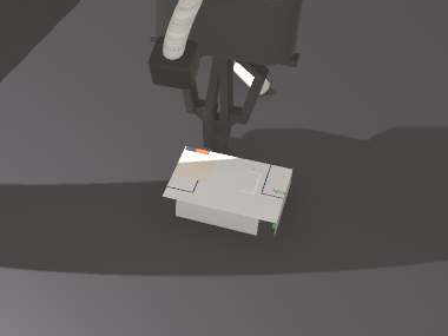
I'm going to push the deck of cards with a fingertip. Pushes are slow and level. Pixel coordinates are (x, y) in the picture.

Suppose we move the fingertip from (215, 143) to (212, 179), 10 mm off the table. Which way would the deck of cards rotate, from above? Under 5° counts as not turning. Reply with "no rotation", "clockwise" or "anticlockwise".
anticlockwise
